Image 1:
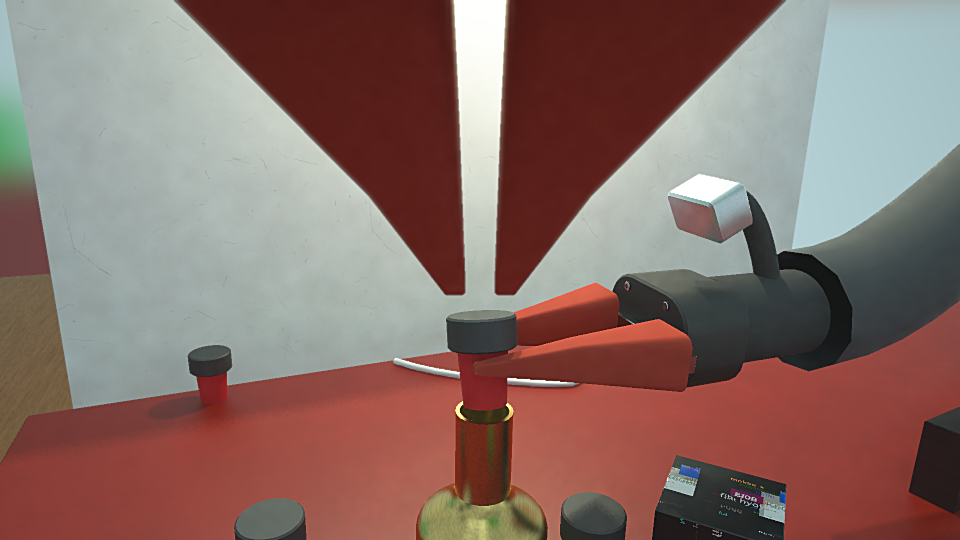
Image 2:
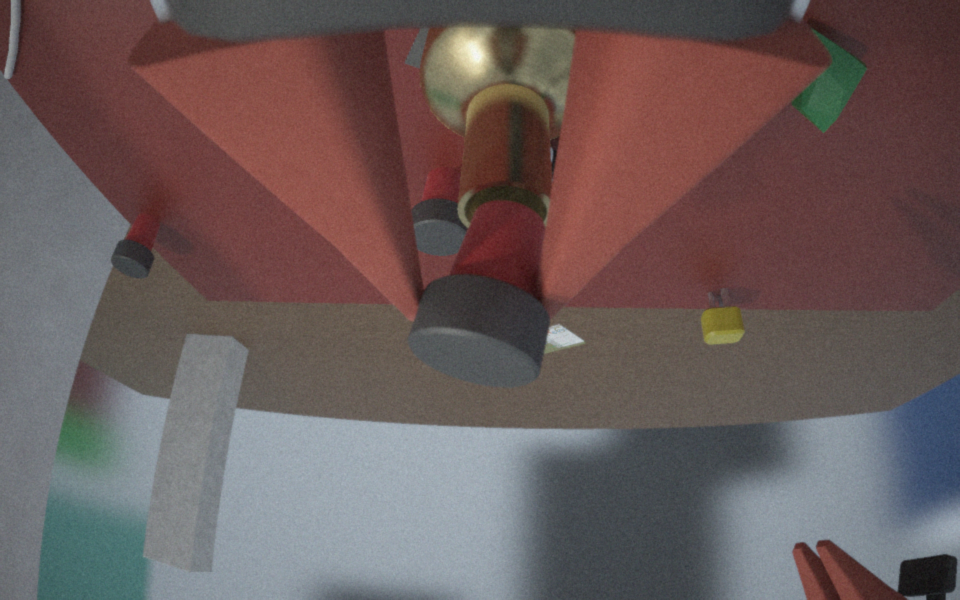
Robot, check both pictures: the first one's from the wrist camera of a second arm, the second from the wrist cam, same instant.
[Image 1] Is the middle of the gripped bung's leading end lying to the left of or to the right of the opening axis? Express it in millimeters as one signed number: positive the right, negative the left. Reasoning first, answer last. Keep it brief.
Tip at [485, 403], opening at [484, 410]
Gap along the axis ≈ 4.2 mm
Pushed straight in, it lands at [484, 411]
Its miss has a component of 0.5 px to the right
Scale that way ≈ 2.01 px/mm
Offset = 0.5 / 2.01 = 0.2 mm
So: +0.2
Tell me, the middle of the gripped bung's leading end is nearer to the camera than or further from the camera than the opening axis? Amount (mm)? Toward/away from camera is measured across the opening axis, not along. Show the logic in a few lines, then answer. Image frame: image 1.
Image 1: tip at [485, 403], opening at [484, 410]
Image 2: tip at [509, 224], opening at [505, 212]
Let g be the gap along the axis, d the offset away from image 1's camera, and s the offset to the right in image 1
s ≈ 0.2 mm
In image 1 it looks 3.1 mm out along the axis: 0.89 g + 0.46 d = 3.1
In image 2 it looks 1.2 mm across the axis (right is positive): -0.92 d + 0.4 s = 1.2
Solving: g = 4.1 mm, d = -1.2 mm
So: 1.2 mm nearer
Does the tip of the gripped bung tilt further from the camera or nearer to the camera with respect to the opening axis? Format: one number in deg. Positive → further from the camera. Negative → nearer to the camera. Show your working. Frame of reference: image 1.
If it were straight, the gripped bung would be seen about 63° from end-on
It's seen about 73° from end-on
Its tail end leans 73 - 63 = 10° further from the camera, so its tip points nearer to the camera
So: -10
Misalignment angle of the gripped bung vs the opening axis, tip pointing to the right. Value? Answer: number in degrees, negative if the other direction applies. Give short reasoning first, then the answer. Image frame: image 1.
Tip at [485, 403]
30 mm back along its center line: [482, 343]
If it were straight, that would be at [486, 346]
The difference has a component of 4.1 px to the left
At about 2.06 px/mm, that's 4.1 / 2.06 = 2.0 mm
Its tail end leans asin(2.0 / 30) = 4° that way, so its tip points to the right
So: +4
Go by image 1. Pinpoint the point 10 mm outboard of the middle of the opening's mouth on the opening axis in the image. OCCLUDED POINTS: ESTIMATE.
[484, 391]
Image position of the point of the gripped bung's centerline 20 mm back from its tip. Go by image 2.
[494, 281]
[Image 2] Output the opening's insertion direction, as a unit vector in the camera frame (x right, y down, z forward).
[0.05, -0.89, 0.46]
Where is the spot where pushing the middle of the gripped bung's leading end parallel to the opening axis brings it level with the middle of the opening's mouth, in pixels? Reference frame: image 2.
[509, 213]
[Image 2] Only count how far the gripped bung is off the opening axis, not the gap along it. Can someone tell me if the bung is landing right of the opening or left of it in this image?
It's landing right of it.
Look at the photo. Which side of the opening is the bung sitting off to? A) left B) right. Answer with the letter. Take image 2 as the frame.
B
